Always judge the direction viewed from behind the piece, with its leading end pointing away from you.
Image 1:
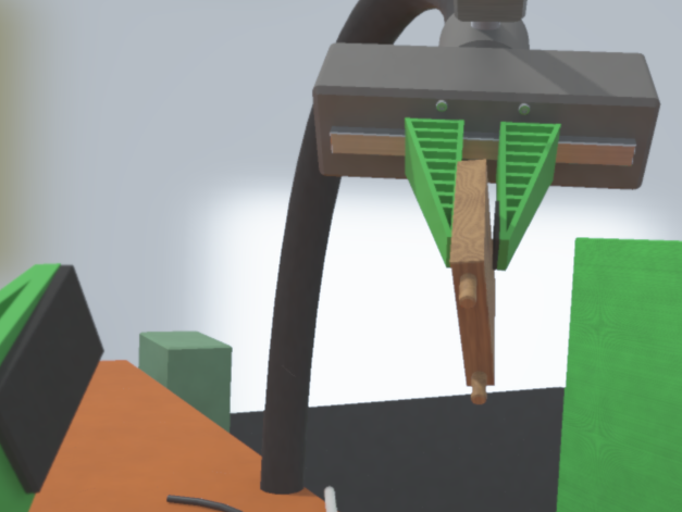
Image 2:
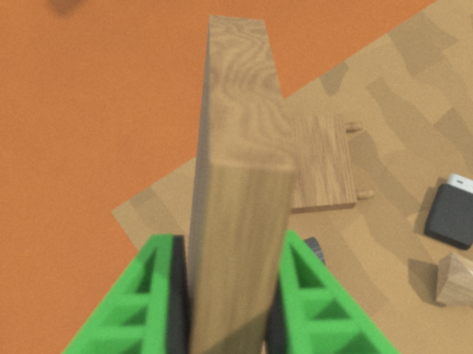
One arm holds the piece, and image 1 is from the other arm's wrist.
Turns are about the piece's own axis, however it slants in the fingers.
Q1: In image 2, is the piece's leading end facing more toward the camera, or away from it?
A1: Away
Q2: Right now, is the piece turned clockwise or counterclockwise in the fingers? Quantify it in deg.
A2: Clockwise, 8 degrees
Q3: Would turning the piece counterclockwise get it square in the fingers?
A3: Yes
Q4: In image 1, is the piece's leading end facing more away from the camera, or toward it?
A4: Toward
